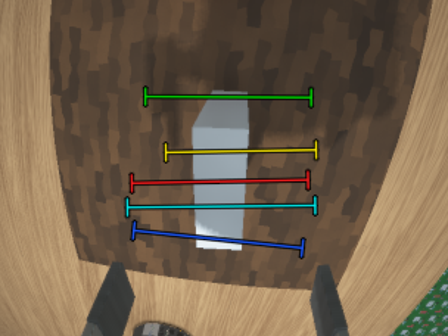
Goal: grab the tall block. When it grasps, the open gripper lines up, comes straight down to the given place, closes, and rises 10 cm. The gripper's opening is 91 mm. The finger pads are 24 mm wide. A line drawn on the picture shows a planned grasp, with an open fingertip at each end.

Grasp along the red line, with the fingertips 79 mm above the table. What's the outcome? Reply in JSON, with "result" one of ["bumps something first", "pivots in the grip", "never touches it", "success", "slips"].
{"result": "success"}
